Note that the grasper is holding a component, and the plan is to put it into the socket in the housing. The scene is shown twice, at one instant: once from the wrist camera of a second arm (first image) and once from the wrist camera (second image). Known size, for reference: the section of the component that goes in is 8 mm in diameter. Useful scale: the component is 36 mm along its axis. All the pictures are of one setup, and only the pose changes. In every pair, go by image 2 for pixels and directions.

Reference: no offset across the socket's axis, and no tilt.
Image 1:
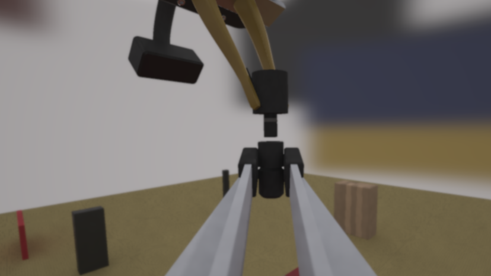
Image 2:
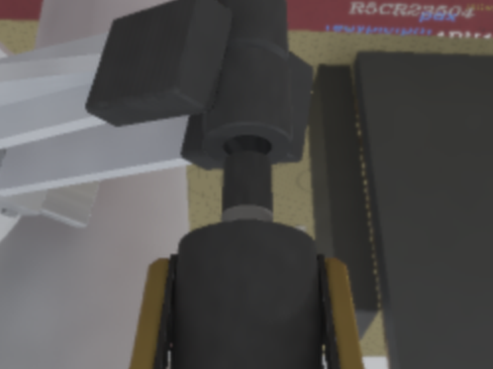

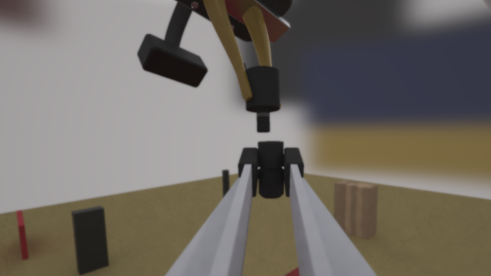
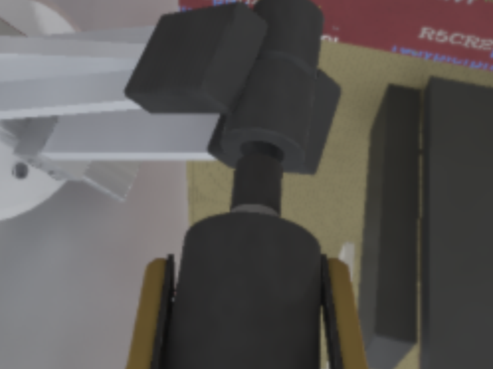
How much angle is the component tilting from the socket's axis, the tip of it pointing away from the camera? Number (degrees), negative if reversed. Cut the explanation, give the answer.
7
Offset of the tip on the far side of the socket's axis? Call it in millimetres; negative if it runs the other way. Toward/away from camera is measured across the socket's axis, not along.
-6
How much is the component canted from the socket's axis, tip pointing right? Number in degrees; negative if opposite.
-5
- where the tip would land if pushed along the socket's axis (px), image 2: (264, 136)
